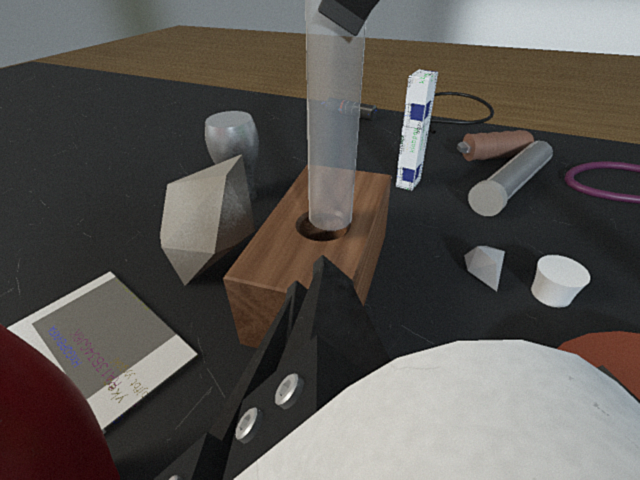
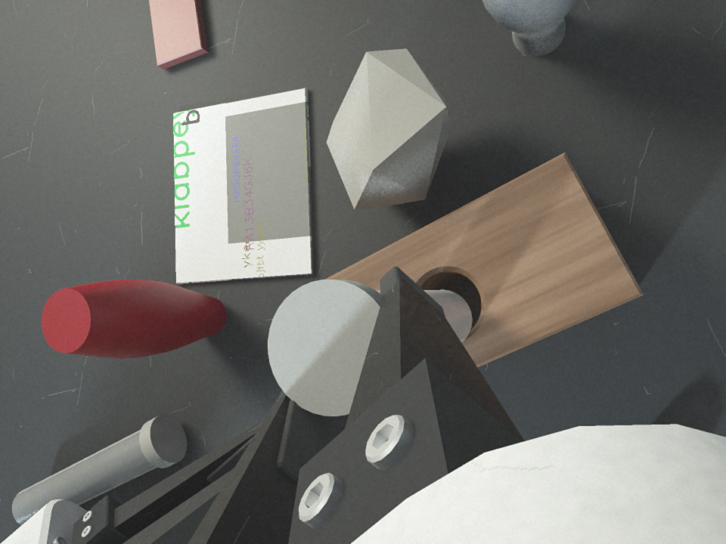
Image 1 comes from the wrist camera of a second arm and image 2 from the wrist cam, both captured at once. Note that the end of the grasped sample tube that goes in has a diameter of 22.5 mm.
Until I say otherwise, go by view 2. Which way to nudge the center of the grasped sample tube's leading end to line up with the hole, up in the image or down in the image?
up
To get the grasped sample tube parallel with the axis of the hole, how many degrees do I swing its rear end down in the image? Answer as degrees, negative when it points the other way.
-1
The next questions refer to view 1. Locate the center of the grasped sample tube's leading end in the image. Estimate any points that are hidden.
[330, 218]
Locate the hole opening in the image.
[323, 223]
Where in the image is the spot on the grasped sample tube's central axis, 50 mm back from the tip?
[332, 127]
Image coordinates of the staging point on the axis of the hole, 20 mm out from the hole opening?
[322, 192]
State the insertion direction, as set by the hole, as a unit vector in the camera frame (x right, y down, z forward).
[0.02, 0.78, 0.63]
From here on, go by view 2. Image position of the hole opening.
[446, 304]
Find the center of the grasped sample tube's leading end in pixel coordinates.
[443, 319]
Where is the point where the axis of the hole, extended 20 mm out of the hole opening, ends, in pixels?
[435, 304]
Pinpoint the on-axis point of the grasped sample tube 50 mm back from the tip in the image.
[409, 327]
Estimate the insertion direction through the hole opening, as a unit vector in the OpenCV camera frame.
[0.35, 0.06, 0.94]
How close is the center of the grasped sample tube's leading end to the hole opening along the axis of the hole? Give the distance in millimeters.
6.1 mm
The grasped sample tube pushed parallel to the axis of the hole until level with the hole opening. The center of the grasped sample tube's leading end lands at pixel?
[446, 318]
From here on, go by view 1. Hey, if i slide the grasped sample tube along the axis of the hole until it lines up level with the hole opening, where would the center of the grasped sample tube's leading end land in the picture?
[330, 228]
